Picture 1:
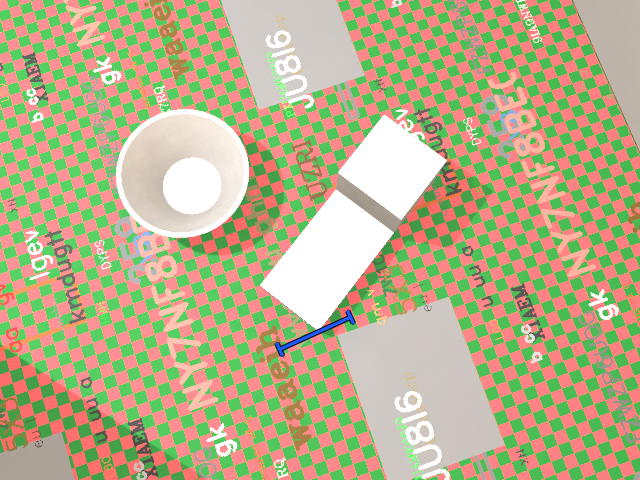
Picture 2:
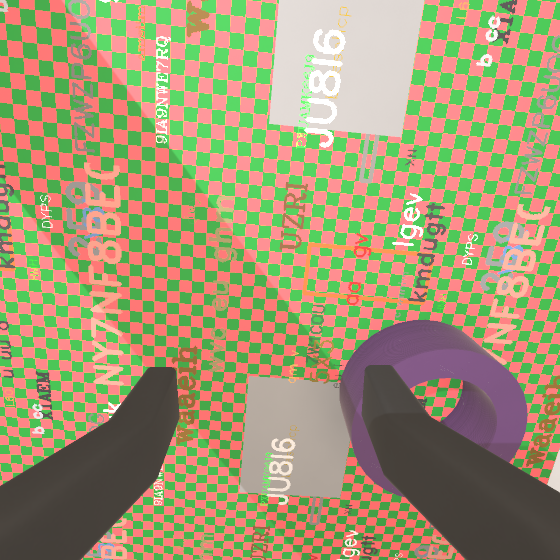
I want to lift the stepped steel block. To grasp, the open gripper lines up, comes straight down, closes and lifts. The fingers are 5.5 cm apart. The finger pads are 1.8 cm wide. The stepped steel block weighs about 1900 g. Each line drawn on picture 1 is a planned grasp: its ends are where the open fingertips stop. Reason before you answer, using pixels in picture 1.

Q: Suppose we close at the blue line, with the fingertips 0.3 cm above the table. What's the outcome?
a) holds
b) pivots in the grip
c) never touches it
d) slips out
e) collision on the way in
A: Open fingertips: (279, 349) and (350, 317)
Way in: clear.
The fingers overlap it by 1.4 cm from their tips.
They meet a corner or a slope.
That's too steep for friction to hold.
Answer: d
